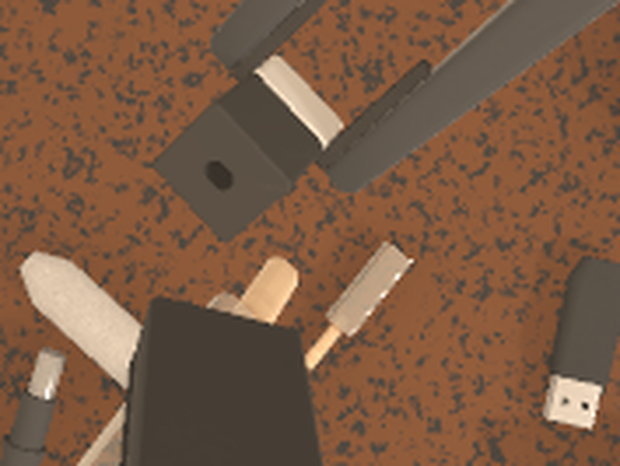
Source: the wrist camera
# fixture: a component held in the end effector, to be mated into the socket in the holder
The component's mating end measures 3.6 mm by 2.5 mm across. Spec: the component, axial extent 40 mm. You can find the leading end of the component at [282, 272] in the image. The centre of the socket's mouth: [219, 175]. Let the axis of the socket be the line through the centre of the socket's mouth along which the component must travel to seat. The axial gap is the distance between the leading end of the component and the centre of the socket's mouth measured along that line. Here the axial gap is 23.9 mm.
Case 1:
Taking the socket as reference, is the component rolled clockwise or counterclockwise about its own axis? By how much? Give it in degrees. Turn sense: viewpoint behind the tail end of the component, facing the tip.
Hard to tell from this view: probably between 18.0 deg clockwise and 12.0 deg counterclockwise. A closer look or another angle would help.
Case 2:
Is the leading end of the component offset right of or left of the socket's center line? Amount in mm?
Right, 15.6 mm
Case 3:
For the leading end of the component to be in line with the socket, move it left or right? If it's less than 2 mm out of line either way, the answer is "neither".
Left
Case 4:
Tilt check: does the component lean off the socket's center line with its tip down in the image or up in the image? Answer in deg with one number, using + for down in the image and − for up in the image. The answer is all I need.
-1.1
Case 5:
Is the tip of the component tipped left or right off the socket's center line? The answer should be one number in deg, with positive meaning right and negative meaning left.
-0.8
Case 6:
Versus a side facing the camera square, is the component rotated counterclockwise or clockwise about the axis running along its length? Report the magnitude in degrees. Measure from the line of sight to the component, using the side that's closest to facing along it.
Hard to tell from this view: somewhere between 32.0 deg clockwise and 2.0 deg clockwise. A closer look or another angle would help.
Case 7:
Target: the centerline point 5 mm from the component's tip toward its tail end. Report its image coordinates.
[266, 296]
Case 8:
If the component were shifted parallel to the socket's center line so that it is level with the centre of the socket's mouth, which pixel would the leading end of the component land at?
[345, 185]
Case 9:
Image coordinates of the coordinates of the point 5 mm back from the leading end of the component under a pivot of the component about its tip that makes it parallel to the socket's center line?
[265, 295]
